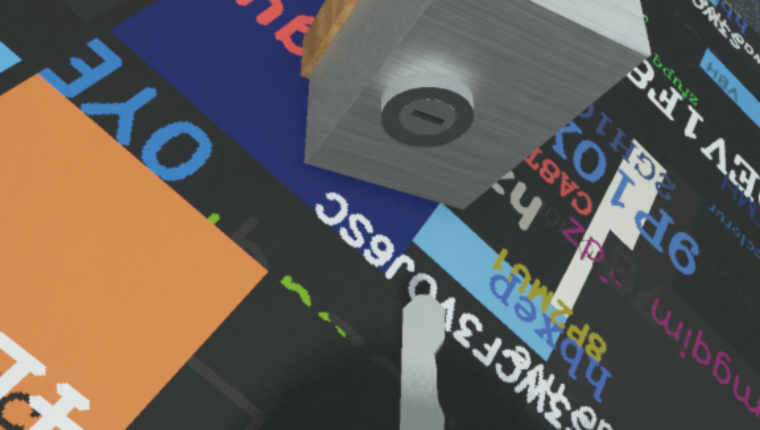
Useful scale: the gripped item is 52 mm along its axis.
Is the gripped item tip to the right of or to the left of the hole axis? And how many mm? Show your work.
Tip at (424, 297), hole at (427, 117)
Gap along the axis ≈ 56.2 mm
Pushed straight in, it lands at (419, 77)
Its miss has a component of 7.1 px to the left
Scale that way ≈ 4.12 px/mm
Offset = 7.1 / 4.12 = 1.7 mm
Final answer: 1.7 mm left

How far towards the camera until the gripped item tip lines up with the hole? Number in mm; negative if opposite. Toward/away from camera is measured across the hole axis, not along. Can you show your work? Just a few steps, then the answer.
Tip at (424, 297), hole at (427, 117)
Gap along the axis ≈ 56.2 mm
Pushed straight in, it lands at (419, 77)
Its miss has a component of 40.5 px nearer to the camera
Scale that way ≈ 2.67 px/mm
Offset = 40.5 / 2.67 = 15.2 mm
Final answer: -15.2

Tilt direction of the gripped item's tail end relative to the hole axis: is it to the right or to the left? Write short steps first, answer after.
Tip at (424, 297)
20 mm back along its center line: (423, 394)
If it were straight, that would be at (426, 394)
The difference has a component of 3.4 px to the left
At about 5.36 px/mm, that's 3.4 / 5.36 = 0.6 mm
Its tail end leans asin(0.6 / 20) = 2° that way, so its tip points to the right
Final answer: Left

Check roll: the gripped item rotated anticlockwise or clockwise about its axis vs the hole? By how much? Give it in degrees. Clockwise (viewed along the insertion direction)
30° anticlockwise
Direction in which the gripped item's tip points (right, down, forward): [0.00, -0.88, 0.47]
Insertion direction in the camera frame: [-0.03, -0.89, 0.45]
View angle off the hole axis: 52°
